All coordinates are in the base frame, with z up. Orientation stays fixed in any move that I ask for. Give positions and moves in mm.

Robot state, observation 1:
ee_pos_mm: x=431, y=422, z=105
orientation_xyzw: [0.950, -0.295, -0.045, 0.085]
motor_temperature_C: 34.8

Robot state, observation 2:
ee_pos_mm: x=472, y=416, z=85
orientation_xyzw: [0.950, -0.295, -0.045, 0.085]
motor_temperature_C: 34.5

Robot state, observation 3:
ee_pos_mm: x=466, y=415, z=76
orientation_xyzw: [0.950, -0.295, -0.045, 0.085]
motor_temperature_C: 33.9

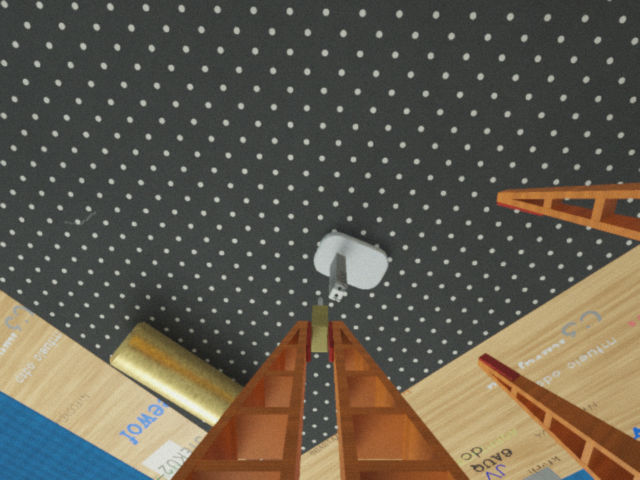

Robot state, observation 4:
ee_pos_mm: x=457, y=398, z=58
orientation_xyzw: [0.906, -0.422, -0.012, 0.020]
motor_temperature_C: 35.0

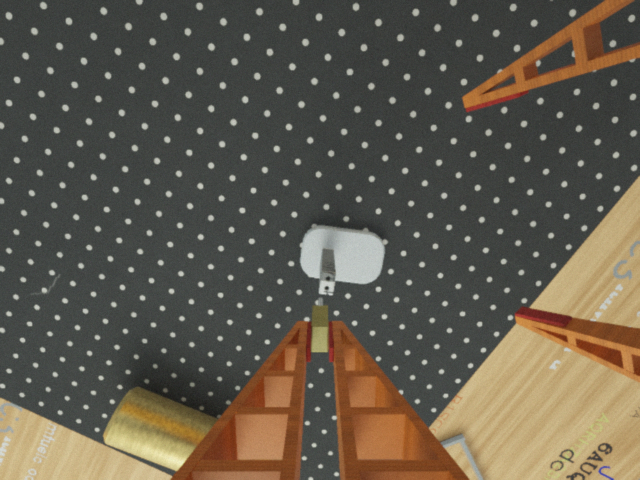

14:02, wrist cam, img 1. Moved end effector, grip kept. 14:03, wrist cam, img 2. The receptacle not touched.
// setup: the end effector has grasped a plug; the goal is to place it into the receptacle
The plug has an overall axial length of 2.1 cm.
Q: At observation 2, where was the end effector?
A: x=472, y=416, z=85
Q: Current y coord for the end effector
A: 398
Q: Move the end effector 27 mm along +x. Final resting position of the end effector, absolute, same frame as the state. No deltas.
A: x=484, y=398, z=58
